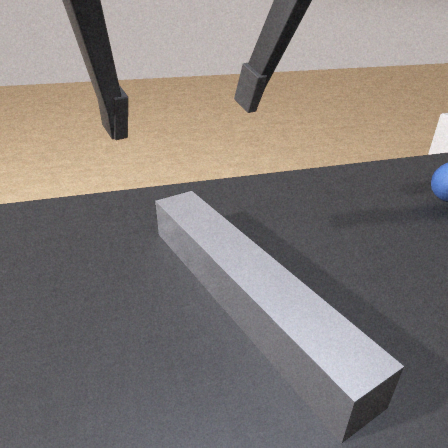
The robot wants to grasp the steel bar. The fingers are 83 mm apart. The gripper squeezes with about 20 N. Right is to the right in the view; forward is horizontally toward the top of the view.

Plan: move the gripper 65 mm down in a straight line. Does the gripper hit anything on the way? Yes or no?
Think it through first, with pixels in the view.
Path of the gripper's tip: (186, 116) to (190, 209)
Height above the table: 101 mm to 35 mm
Nothing is in the way.
Answer: No
